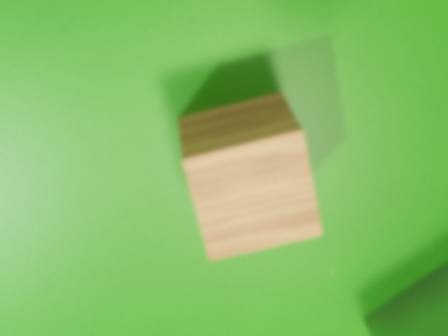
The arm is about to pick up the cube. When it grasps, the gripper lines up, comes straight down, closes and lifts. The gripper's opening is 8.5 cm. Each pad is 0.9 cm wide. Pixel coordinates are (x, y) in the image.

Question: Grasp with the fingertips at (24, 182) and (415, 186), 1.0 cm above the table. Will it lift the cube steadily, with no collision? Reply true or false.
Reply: true
